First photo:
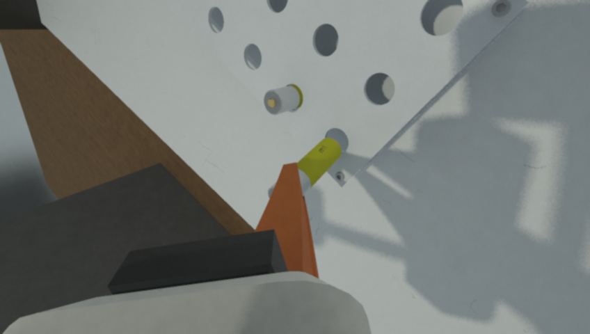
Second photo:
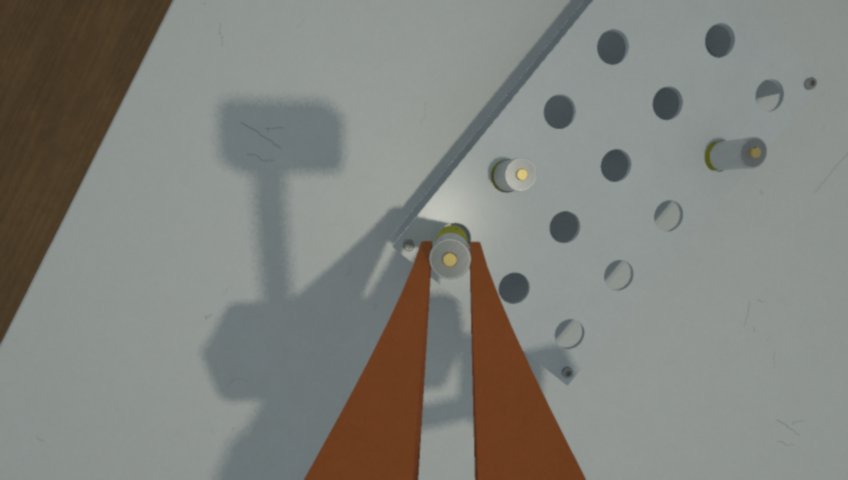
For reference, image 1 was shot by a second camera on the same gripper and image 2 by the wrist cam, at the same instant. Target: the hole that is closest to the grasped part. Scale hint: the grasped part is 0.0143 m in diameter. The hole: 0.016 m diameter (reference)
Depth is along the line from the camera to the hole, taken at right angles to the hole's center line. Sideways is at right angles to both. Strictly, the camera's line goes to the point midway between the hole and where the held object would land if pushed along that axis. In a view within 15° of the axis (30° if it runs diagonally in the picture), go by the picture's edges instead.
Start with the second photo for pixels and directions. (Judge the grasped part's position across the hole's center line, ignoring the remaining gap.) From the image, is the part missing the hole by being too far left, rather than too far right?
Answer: Yes
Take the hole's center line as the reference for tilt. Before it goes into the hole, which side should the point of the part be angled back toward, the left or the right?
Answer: It should be angled back toward the left.
